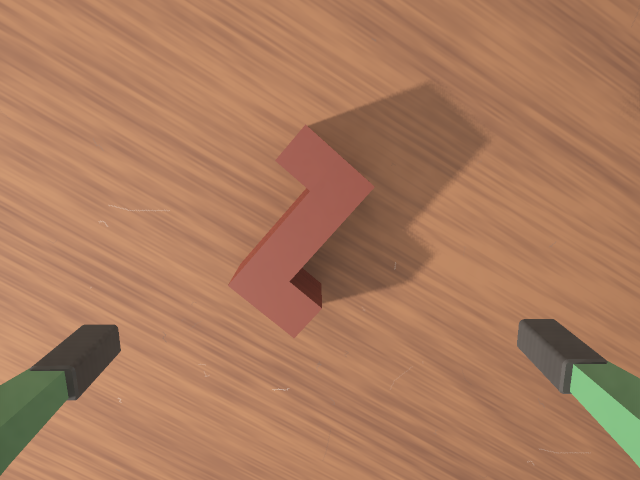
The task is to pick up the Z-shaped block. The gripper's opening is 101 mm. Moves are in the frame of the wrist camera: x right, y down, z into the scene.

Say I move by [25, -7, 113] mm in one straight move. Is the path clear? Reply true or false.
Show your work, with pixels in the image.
Path of the gripper's tip: [319, 335] to [369, 275]
Height above the table: 114 mm to 2 mm
After 83 mm, a finger hits the Z-shaped block at [242, 279].
Answer: false

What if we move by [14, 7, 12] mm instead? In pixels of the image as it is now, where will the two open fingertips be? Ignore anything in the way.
[187, 353] and [546, 348]

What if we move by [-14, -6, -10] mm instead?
[40, 320] and [475, 314]

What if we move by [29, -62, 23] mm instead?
[247, 117] and [577, 113]

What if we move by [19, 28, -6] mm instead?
[189, 460] and [609, 454]

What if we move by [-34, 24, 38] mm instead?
[68, 385] and [366, 381]
